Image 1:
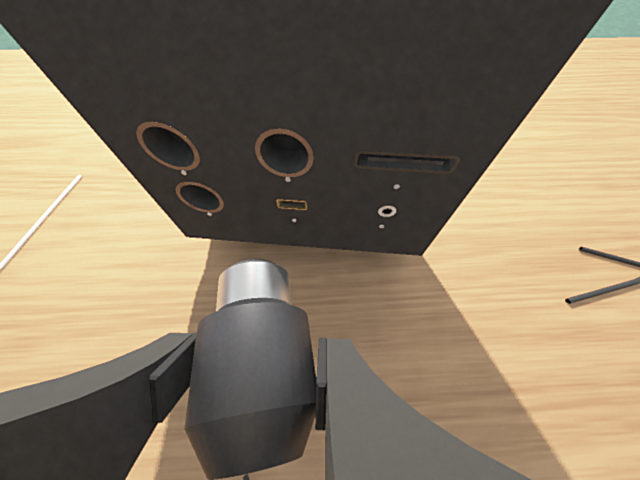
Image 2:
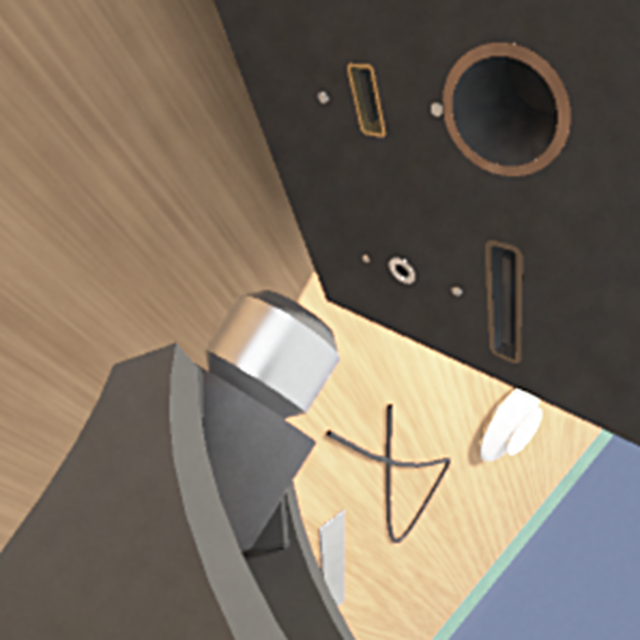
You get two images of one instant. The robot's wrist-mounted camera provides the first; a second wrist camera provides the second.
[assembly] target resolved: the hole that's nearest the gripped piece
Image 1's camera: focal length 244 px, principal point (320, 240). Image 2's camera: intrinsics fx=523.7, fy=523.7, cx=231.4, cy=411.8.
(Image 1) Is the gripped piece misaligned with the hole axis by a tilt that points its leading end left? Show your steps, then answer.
Leading end at (255, 271)
30 mm back along its center line: (256, 408)
If it were straight, that would be at (219, 410)
The difference has a component of 34.3 px right
At about 5.3 px/mm, that's 34.3 / 5.3 = 6.5 mm
Its back end leans asin(6.5 / 30) = 13° that way, so its leading end points left
=> Yes

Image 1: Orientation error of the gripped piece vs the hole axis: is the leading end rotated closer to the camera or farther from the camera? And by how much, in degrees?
9° farther

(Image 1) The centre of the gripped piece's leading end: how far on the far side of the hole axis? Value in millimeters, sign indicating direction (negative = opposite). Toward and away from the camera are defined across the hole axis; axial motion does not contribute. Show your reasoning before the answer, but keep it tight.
Image 1: leading end at (255, 271), hole at (284, 155)
Image 2: leading end at (297, 314), hole at (501, 115)
Let g be the gap along the axis, d the offset away from image 1's camera, and s the offset to the right in image 1
s ≈ 0.0 mm
In image 1 it looks 30.0 mm out along the axis: 0.66 g + 0.75 d = 30.0
In image 2 it looks 0.0 mm across the axis (down is positive): -0.9 d + 0.44 s = 0.0
Solving: g = 45.5 mm, d = 0.0 mm
=> 0.0
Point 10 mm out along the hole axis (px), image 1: (279, 174)
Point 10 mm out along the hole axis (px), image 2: (459, 155)
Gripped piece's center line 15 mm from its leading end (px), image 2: (241, 403)
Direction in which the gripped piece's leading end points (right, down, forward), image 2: [0.53, -0.85, -0.01]
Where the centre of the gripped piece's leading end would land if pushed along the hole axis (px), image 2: (501, 115)
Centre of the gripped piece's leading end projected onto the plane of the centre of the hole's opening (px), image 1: (284, 155)
